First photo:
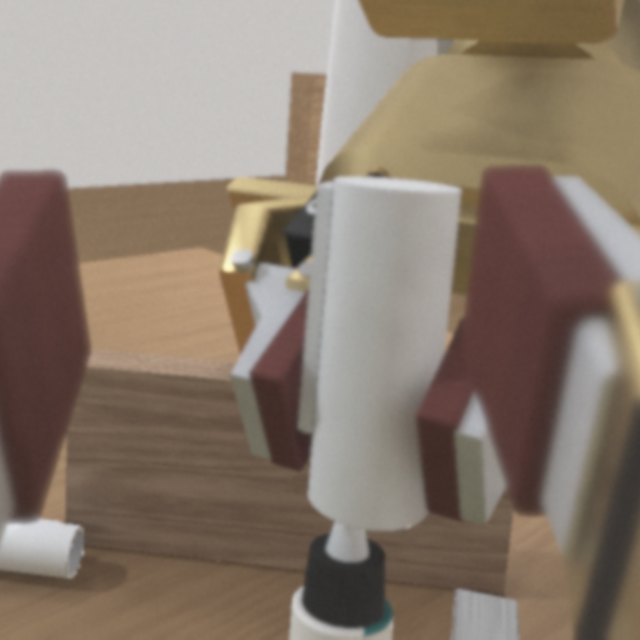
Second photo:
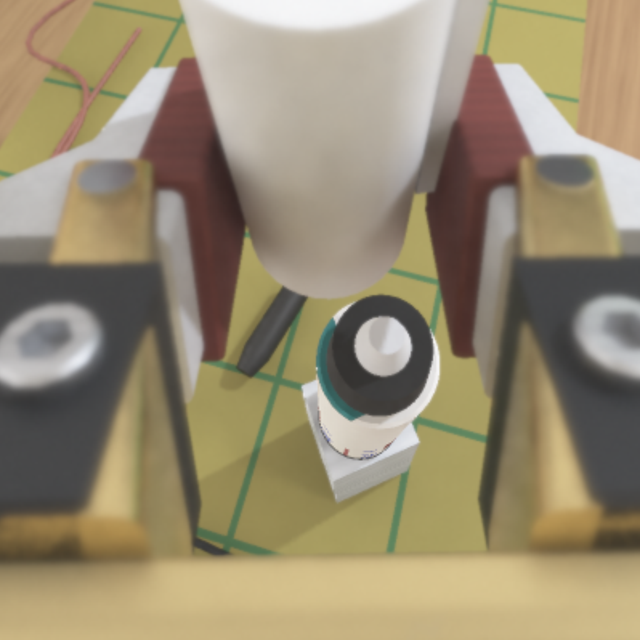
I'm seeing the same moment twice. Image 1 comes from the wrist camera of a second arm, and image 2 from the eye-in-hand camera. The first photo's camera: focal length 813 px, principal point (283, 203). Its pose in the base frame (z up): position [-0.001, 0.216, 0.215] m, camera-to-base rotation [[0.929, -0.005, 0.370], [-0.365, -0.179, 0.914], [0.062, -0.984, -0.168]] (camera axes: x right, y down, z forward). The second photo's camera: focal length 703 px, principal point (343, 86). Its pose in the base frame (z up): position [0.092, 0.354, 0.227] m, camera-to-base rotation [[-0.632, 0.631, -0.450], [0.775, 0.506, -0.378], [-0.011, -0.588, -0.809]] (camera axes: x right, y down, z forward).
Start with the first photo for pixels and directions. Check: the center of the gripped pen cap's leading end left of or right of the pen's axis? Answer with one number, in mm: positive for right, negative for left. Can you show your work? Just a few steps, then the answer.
Leading end at (367, 500), pen at (350, 515)
Gap along the axis ≈ 9.6 mm
Pushed straight on, it lands at (363, 555)
Its miss has a component of 16.2 px right
Scale that way ≈ 5.65 px/mm
Offset = 16.2 / 5.65 = 2.9 mm
Answer: 2.9

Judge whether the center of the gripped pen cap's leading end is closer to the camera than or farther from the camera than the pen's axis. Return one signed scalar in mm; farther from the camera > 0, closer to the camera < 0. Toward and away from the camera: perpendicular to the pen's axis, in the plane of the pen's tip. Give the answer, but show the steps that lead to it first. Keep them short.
The first photo: leading end at (367, 500), pen at (350, 515)
The second photo: leading end at (328, 221), pen at (386, 335)
Let g be the gap along the axis, d the offset away from the first photo's camera, and s the offset to the right in the first photo
s ≈ 2.9 mm
In the first photo it looks 2.6 mm out along the axis: 0.91 g + 0.42 d = 2.6
In the second photo it looks 10.3 mm out along the axis: 0.22 g - 0.71 d - 0.67 s = 10.3
Solving: g = 9.5 mm, d = -14.3 mm
Answer: -14.3

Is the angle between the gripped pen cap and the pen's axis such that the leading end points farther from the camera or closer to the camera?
Farther
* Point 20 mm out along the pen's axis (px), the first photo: (358, 411)
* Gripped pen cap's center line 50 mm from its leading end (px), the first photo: (394, 207)
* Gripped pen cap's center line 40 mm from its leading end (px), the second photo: (321, 33)
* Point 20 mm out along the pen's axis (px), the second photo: (400, 295)
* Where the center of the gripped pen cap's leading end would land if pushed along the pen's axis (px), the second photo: (327, 245)

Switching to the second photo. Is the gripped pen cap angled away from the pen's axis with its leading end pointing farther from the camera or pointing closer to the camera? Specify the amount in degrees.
Closer, 2°

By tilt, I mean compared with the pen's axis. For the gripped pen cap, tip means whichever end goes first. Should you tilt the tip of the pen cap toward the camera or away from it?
away

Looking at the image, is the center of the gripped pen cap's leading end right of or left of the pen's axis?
Left
